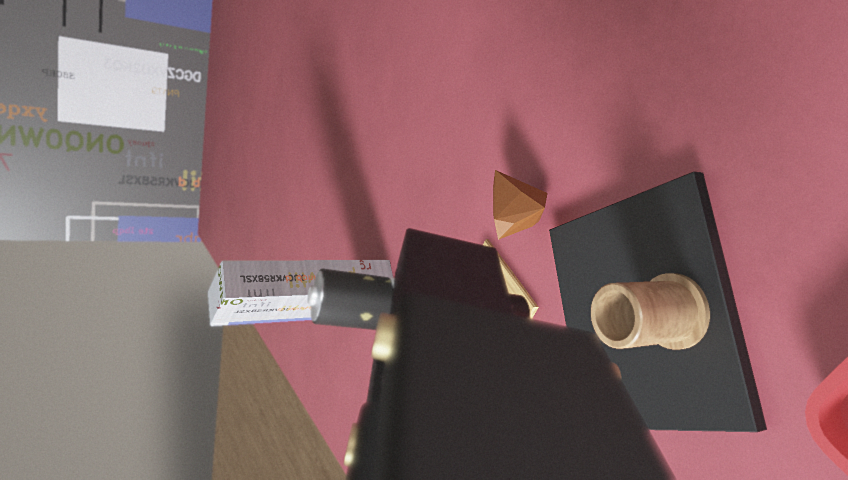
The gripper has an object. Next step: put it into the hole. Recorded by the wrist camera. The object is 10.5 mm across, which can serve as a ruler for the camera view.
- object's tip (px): x=518, y=319
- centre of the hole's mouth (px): x=614, y=315
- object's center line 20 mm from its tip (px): x=433, y=309
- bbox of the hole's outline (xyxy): [595, 290, 634, 341]
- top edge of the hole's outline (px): x=611, y=290
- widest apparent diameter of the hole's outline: 51 px
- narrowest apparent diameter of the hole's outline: 39 px
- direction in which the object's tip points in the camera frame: [0.92, 0.15, 0.36]
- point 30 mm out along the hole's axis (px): x=520, y=323
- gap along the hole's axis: 33.0 mm
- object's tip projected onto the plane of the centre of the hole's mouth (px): x=623, y=311
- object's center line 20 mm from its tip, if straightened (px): x=439, y=325
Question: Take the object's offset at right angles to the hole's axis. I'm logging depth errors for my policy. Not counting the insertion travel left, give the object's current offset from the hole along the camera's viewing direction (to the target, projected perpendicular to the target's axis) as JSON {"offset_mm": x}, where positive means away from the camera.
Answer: {"offset_mm": -3.0}
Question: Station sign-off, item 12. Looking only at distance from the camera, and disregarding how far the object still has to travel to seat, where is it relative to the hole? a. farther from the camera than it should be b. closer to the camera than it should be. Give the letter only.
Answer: b
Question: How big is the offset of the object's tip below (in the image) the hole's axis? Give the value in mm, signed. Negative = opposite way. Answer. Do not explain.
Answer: -0.8
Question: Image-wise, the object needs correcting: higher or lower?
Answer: Lower
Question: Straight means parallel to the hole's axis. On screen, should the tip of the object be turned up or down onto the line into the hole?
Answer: up
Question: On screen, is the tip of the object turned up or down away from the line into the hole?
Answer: down
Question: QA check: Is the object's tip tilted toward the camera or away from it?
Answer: The tip is tilted 8° toward the camera.
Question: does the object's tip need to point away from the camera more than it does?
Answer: yes
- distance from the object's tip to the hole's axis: 3.1 mm
